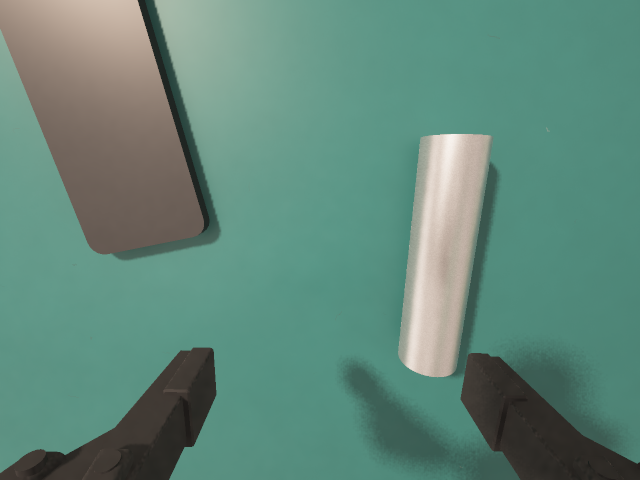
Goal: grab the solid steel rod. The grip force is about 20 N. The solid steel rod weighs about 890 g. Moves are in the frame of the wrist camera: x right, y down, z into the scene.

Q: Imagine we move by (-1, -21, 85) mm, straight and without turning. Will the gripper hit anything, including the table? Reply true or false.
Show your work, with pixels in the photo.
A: Path of the gripper's tip: (340, 374) to (329, 279)
Height above the table: 85 mm to -3 mm
After 54 mm, a finger hits the solid steel rod at (437, 293).
Answer: true
